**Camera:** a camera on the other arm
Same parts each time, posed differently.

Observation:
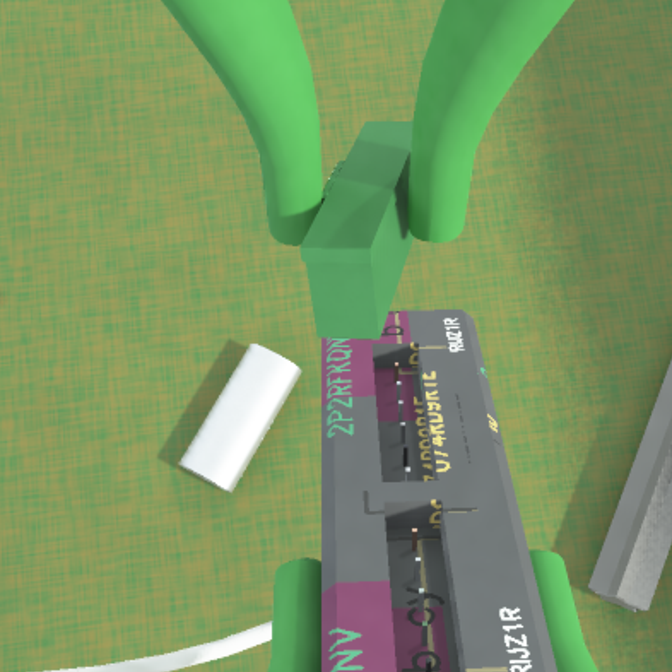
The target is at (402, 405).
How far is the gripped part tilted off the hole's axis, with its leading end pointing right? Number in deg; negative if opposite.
5
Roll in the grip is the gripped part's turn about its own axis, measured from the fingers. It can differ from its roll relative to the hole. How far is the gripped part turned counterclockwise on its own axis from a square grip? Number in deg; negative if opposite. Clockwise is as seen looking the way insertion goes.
-14
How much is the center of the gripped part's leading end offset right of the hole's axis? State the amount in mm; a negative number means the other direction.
-4.2
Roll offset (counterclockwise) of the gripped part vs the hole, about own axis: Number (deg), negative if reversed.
-14
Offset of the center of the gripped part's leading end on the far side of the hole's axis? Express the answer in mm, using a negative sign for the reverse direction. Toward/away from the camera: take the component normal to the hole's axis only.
-6.6
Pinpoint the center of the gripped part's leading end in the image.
(376, 265)
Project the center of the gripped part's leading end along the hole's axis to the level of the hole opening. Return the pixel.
(377, 429)
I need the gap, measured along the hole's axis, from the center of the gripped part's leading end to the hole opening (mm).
30.9

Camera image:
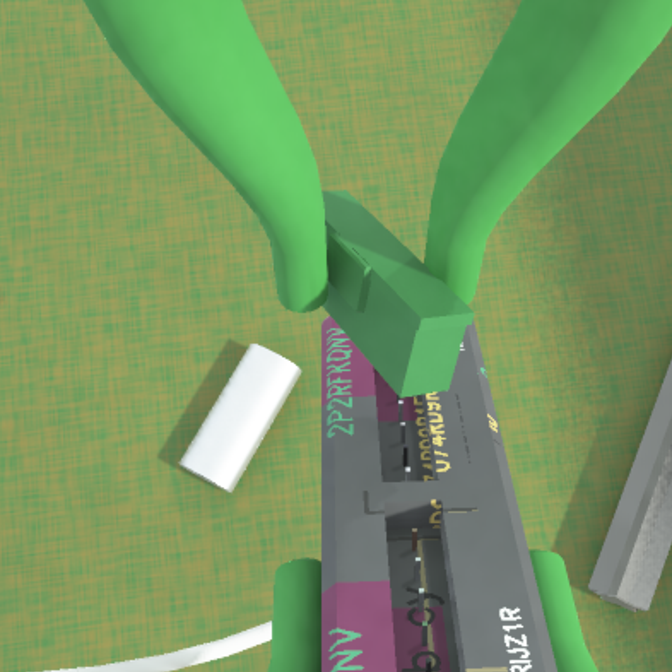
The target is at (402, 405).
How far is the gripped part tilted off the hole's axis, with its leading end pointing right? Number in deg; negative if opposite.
-11
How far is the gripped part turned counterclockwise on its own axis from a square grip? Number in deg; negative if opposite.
26
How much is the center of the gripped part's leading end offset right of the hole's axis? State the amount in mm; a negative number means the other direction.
-6.4
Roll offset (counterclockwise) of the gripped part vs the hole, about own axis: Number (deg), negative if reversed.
26
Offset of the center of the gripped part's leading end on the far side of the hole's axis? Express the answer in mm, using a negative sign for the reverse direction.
-1.7
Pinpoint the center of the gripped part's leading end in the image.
(363, 326)
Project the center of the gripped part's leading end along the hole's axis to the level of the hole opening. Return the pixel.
(364, 411)
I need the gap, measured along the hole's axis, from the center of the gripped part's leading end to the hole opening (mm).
17.2

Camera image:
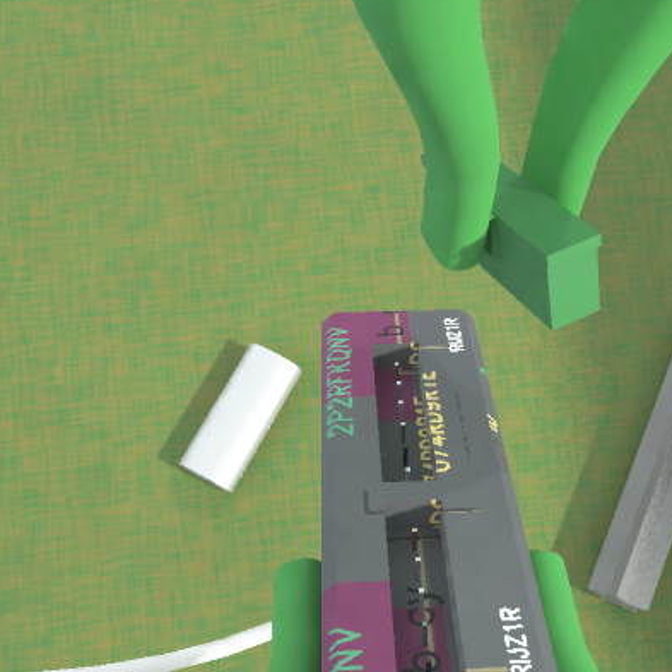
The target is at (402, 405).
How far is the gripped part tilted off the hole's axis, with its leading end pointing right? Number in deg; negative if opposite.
10
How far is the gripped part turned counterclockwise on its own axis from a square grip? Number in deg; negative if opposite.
0
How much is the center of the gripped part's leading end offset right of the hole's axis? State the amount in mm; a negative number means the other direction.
17.1
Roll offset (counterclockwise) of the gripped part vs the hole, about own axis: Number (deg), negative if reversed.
22
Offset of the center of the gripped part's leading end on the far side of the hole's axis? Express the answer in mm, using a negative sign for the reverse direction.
10.5
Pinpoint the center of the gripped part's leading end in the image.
(510, 265)
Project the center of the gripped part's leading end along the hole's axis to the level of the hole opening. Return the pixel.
(501, 376)
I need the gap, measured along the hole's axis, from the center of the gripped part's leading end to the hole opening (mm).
22.5

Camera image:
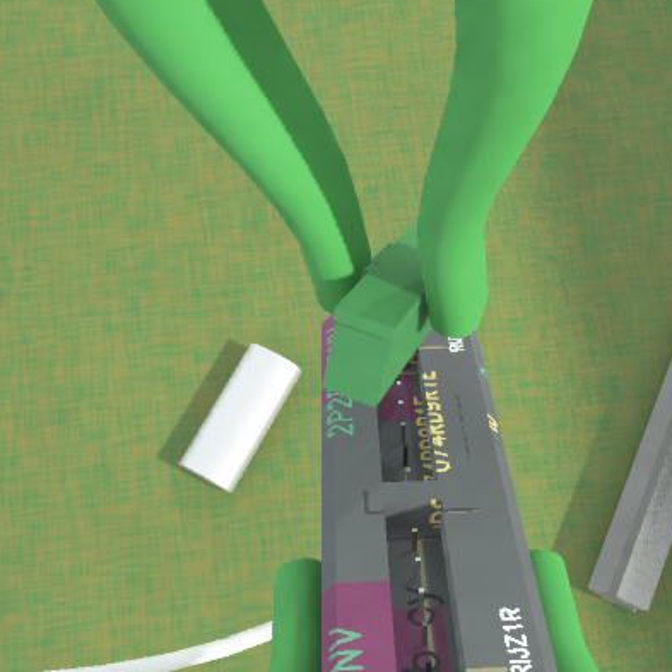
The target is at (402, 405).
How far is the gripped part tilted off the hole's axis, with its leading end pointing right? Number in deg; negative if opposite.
-11
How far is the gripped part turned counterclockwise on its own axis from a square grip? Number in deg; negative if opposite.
0
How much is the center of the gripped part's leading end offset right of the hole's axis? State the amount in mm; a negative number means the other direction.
-1.9
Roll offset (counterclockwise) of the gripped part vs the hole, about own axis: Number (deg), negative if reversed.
-23
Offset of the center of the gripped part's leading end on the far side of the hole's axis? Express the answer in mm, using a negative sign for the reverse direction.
-1.9
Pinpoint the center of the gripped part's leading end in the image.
(391, 342)
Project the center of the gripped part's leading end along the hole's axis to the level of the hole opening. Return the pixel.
(390, 412)
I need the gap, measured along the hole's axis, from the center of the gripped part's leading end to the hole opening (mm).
14.2

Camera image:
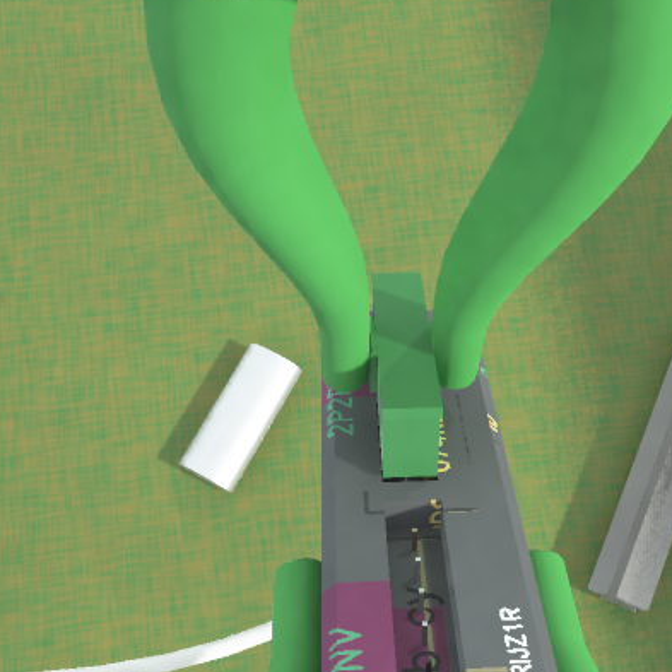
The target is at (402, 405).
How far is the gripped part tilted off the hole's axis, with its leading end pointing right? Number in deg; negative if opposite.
0
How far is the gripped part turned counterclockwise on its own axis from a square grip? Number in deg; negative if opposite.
0
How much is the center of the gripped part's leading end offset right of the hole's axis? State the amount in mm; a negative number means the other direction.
0.0
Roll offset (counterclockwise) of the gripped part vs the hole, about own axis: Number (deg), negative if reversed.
0
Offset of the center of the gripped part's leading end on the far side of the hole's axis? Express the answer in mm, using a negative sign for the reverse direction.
0.0
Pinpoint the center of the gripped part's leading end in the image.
(402, 403)
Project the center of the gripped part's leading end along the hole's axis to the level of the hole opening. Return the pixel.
(402, 405)
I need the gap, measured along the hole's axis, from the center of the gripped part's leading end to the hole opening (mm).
0.6

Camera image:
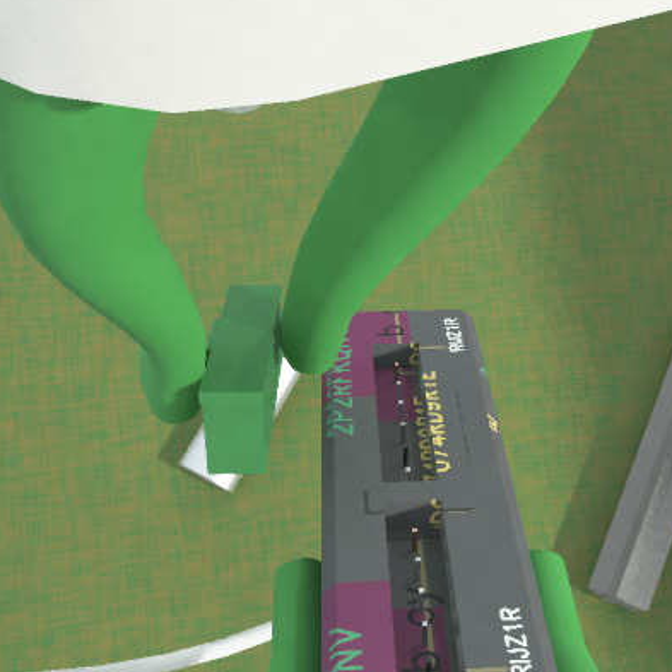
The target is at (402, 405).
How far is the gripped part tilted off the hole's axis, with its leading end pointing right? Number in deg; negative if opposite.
-1
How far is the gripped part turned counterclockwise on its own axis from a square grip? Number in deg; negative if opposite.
-26
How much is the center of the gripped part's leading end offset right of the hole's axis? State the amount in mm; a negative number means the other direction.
-25.7
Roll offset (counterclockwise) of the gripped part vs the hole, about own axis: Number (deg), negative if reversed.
-1
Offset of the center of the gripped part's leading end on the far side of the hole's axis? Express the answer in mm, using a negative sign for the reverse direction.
-4.8
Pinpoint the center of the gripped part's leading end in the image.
(249, 410)
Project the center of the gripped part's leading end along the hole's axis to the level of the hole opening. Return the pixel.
(251, 429)
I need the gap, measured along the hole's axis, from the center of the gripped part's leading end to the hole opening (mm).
3.9

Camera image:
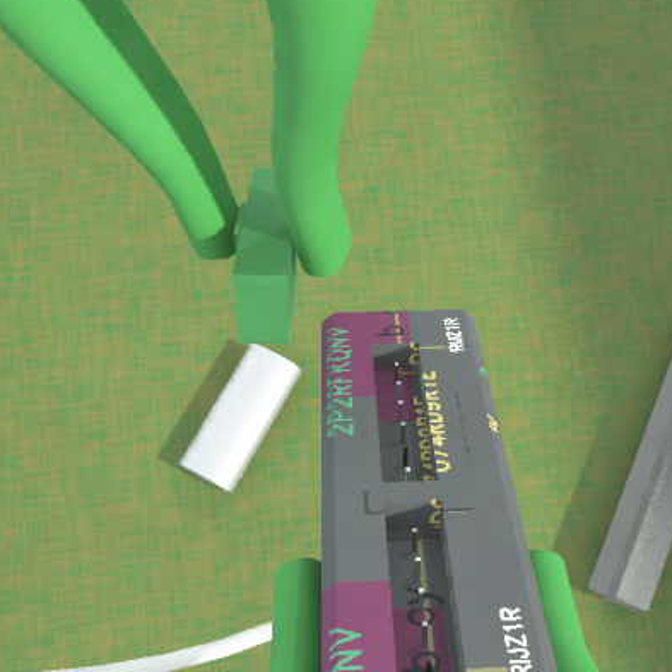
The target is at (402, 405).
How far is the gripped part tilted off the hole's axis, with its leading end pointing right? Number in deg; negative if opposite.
-1
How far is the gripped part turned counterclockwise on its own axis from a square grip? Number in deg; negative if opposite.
19
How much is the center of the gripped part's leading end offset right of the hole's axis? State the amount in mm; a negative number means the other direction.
-22.5
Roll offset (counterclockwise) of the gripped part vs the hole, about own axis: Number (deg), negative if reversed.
-2
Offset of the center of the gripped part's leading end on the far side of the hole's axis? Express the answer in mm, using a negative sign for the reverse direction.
26.4
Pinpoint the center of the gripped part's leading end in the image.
(272, 285)
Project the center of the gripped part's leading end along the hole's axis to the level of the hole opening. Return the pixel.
(275, 327)
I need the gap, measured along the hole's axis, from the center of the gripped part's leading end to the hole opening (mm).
9.5

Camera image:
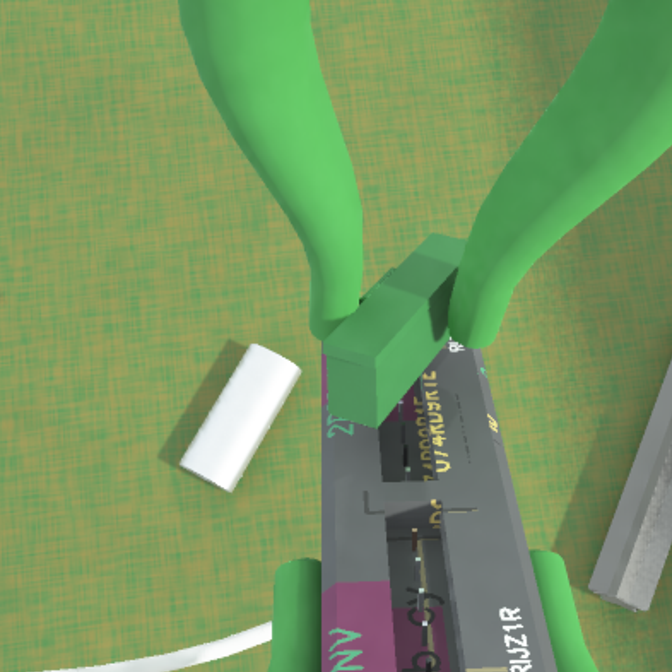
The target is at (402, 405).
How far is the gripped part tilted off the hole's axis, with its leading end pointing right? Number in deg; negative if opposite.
0
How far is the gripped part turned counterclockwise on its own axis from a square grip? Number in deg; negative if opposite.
-29
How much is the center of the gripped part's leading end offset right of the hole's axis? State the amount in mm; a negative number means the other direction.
0.5
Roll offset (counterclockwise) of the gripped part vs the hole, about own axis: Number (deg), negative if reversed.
-29
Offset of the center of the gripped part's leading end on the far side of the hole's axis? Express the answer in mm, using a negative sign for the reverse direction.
4.1
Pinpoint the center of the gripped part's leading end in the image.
(405, 360)
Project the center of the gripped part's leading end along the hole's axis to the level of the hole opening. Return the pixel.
(404, 391)
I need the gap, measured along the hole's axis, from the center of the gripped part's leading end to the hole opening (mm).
6.7
